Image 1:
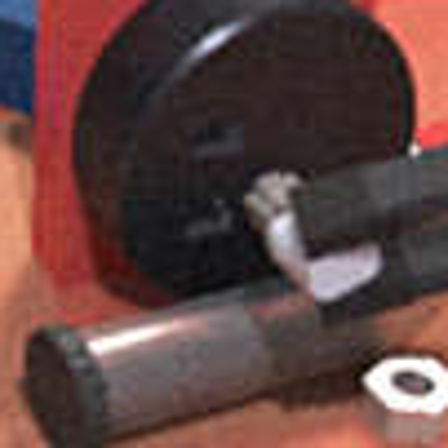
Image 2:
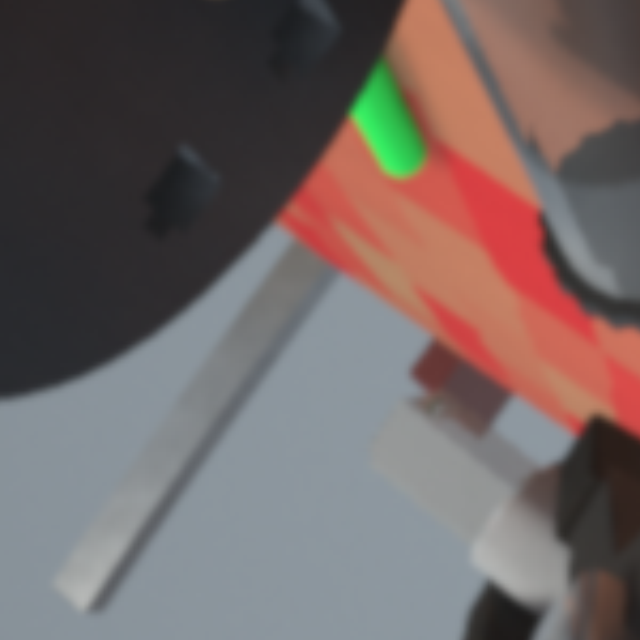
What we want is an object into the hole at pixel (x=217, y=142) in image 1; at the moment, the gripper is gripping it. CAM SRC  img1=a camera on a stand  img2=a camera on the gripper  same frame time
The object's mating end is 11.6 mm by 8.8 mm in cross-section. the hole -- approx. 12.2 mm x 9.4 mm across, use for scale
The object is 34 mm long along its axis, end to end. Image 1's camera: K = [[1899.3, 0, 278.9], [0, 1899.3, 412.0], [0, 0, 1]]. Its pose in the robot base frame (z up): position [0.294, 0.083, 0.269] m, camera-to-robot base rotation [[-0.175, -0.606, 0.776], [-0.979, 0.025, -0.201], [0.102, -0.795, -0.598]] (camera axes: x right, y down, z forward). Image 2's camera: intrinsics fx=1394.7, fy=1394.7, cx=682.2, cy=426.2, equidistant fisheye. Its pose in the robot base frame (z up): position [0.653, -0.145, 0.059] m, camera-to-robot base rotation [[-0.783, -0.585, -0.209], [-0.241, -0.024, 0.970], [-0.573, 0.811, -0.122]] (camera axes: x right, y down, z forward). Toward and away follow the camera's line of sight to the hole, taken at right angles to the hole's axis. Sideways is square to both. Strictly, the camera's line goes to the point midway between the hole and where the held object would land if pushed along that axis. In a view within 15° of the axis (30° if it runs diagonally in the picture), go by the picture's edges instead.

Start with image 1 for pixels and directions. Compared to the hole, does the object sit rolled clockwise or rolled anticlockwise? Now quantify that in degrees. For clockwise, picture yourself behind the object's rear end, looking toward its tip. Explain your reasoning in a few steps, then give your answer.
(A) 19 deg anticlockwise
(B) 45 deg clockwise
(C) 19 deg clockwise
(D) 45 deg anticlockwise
Across its tip, its midline runs from (246, 208) to (292, 184)
Matched to the hole, that would run from (246, 200) to (292, 192)
So it's rolled about 19° anticlockwise
So: A
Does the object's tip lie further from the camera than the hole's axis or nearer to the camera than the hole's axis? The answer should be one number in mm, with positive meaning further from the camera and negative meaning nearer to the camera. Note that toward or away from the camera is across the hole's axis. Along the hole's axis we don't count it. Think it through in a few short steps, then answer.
Image 1: tip at (269, 196), hole at (217, 142)
Image 2: tip at (404, 418), hole at (183, 191)
Let g be the gap along the axis, d the offset away from image 1's camera, and s the offset downward in image 1
s ≈ 0.5 mm
In image 1 it looks 16.4 mm out along the axis: 0.66 g + 0.75 d = 16.4
In image 2 it looks 32.1 mm out along the axis: 0.87 g - 0.32 d + 0.38 s = 32.1
Solving: g = 33.8 mm, d = -7.9 mm
So: -7.9
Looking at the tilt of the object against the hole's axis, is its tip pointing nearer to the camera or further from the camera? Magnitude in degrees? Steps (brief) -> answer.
Tip at (269, 196)
30 mm back along its center line: (336, 261)
If it were straight, that would be at (340, 266)
The difference has a component of 6.0 px nearer to the camera
At about 3.3 px/mm, that's 6.0 / 3.3 = 1.8 mm
Its rear end leans asin(1.8 / 30) = 3° that way, so its tip points further from the camera
So: 3 deg further
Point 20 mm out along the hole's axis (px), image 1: (258, 183)
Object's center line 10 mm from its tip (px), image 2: (478, 477)
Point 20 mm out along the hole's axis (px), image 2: (319, 288)
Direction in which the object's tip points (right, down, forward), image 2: [-0.79, -0.60, 0.10]
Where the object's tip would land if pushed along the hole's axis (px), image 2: (173, 248)
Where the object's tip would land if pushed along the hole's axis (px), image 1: (196, 125)
